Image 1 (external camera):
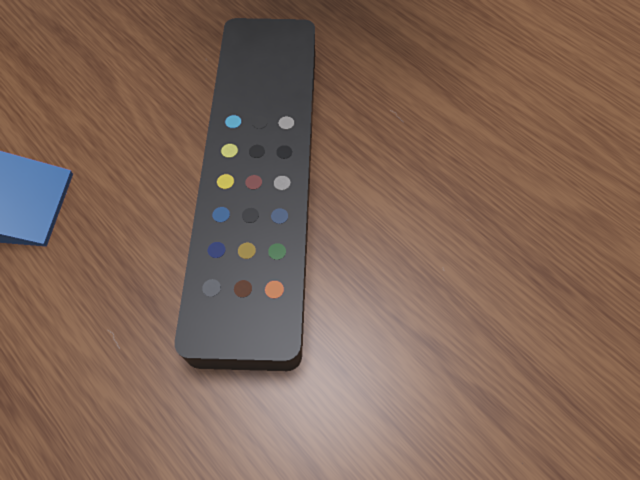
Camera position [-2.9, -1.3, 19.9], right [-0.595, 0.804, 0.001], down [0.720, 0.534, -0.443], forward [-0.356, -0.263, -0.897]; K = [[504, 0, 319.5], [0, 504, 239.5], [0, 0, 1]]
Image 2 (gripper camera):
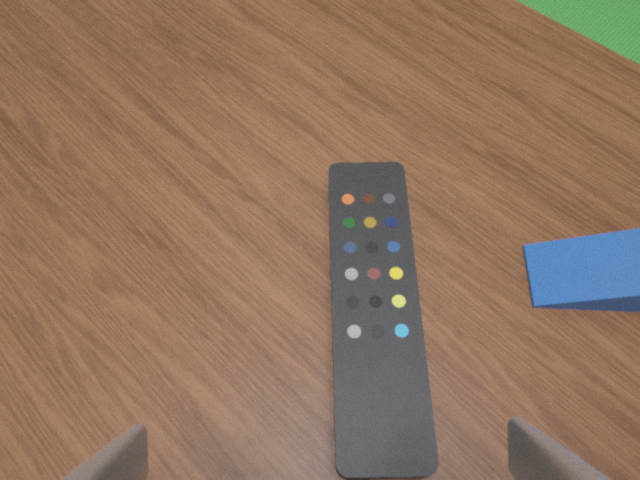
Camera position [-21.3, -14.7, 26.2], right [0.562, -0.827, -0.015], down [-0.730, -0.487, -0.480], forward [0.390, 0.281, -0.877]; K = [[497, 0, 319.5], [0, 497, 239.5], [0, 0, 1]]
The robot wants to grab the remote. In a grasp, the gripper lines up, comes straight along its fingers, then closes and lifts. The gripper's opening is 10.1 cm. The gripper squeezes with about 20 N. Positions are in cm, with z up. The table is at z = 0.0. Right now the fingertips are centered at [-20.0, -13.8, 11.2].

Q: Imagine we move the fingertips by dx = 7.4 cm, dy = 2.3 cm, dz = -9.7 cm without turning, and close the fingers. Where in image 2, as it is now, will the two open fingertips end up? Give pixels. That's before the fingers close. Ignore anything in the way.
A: [272, 318] and [466, 314]

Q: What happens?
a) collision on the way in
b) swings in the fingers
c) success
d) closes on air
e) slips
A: c

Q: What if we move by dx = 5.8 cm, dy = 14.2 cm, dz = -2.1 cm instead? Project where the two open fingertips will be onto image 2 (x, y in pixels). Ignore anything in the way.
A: [21, 144] and [248, 139]

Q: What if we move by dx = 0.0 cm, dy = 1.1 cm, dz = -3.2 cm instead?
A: [153, 440] and [447, 435]
